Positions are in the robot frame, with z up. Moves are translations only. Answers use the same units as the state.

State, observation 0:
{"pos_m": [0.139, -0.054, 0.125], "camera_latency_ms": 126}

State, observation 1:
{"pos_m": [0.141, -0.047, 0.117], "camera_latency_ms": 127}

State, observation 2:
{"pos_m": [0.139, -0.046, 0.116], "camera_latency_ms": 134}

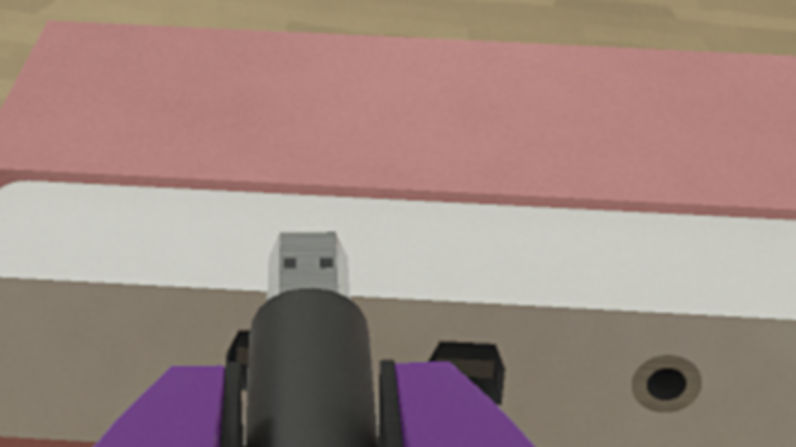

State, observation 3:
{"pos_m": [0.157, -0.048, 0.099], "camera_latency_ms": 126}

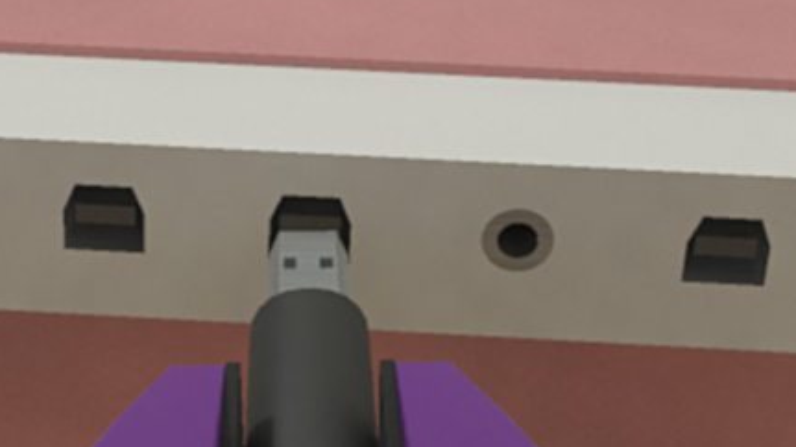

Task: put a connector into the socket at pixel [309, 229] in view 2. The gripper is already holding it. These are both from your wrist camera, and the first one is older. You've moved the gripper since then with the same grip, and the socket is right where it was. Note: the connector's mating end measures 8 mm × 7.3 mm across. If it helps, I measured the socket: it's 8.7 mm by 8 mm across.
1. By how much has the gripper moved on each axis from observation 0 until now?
[0.018, 0.006, -0.026]
